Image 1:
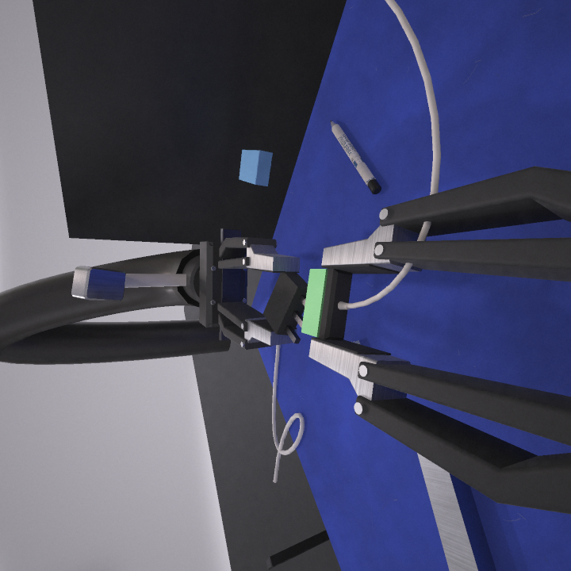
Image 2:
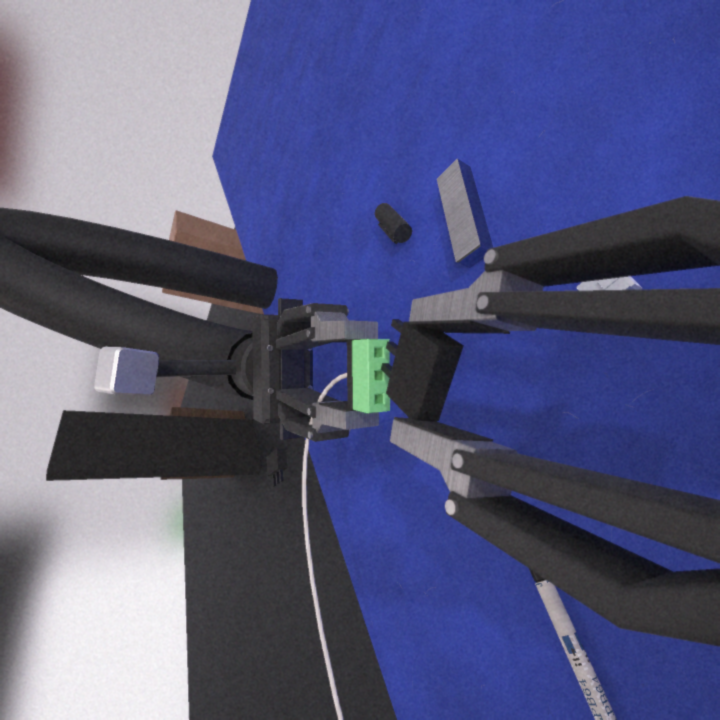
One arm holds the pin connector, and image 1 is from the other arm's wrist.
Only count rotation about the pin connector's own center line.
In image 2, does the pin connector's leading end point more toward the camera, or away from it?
away
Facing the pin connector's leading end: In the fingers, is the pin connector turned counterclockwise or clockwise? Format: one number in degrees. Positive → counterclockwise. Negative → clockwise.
-12
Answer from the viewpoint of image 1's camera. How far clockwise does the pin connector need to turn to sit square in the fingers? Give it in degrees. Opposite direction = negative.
-12
